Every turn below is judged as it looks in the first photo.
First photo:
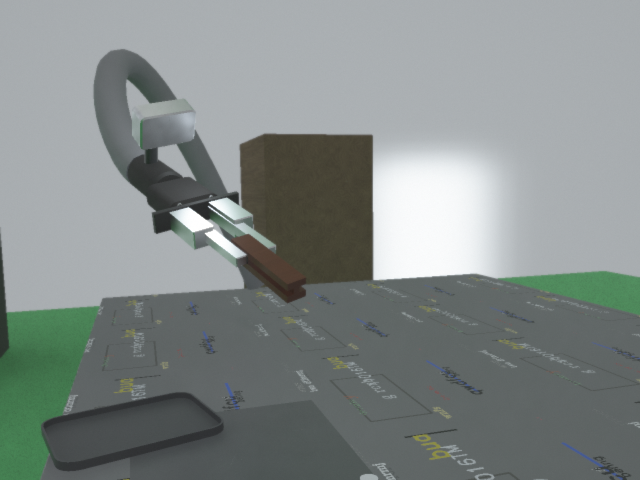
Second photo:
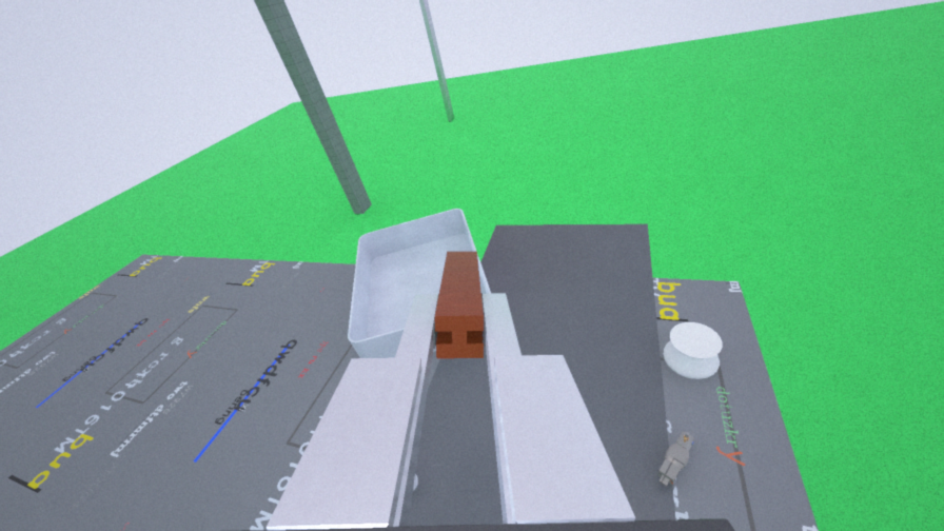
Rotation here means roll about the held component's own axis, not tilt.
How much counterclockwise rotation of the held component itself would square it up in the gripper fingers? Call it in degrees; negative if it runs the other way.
0
